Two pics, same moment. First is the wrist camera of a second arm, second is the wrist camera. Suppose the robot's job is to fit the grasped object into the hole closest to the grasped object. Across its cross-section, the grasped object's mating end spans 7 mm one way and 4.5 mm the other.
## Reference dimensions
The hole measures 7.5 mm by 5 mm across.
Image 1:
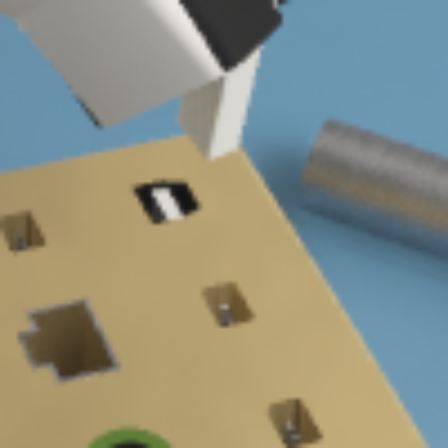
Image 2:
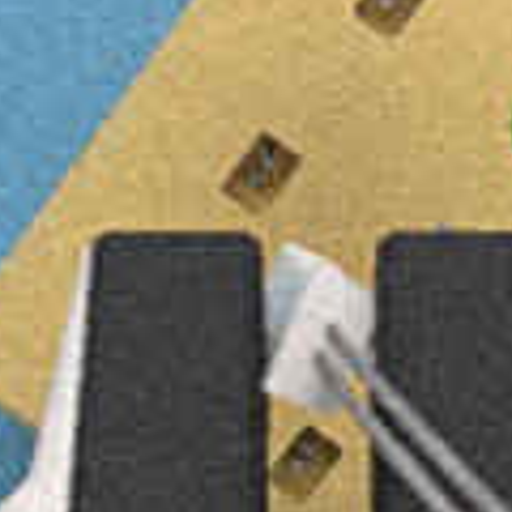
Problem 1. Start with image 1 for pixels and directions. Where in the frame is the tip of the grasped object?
(206, 135)

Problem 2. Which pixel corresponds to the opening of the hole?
(227, 304)

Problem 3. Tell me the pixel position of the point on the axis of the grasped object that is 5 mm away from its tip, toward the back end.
(212, 107)

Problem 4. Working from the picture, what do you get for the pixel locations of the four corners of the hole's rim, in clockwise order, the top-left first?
(198, 289), (234, 281), (256, 319), (220, 328)

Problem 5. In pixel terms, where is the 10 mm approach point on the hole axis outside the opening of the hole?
(232, 246)

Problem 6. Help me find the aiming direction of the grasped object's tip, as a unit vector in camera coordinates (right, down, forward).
[0.00, 0.57, 0.82]

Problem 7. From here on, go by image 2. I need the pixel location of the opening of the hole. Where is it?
(261, 174)

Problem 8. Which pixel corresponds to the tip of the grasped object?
(293, 292)

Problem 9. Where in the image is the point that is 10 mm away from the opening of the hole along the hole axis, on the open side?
(256, 200)

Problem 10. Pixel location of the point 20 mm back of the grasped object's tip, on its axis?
(317, 332)

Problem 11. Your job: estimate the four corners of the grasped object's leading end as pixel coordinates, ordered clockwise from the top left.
(284, 241), (335, 263), (301, 343), (249, 321)

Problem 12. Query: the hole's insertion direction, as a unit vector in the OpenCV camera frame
[0.01, -0.18, 0.98]

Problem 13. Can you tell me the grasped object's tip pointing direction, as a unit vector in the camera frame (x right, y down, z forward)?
[-0.10, -0.01, 0.99]

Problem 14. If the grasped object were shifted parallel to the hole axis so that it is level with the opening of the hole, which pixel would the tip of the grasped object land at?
(300, 201)

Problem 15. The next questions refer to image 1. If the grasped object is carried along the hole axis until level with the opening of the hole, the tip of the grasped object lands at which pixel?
(194, 312)

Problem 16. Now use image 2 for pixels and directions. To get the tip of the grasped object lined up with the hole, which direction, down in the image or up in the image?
up

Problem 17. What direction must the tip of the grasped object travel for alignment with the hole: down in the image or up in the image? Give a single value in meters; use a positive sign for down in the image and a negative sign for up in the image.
-0.003

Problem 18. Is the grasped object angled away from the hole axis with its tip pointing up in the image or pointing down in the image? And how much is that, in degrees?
down, 10 degrees

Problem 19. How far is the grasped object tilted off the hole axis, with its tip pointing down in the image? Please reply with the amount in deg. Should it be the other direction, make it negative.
10

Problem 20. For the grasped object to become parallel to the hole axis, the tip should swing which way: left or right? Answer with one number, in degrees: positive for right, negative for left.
6

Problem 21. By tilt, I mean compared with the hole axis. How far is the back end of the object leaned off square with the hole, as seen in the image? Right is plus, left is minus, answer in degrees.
6°

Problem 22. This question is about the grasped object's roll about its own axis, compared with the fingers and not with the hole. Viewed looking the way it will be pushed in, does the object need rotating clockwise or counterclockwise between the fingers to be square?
counterclockwise

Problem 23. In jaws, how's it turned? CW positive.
+24°

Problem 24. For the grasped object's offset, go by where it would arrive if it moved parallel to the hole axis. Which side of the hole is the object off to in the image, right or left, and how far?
Right, 4 mm

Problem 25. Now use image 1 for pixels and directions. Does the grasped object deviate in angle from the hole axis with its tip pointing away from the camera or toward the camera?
away

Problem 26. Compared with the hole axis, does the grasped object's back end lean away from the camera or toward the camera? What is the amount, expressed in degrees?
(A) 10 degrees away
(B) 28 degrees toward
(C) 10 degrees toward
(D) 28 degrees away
C
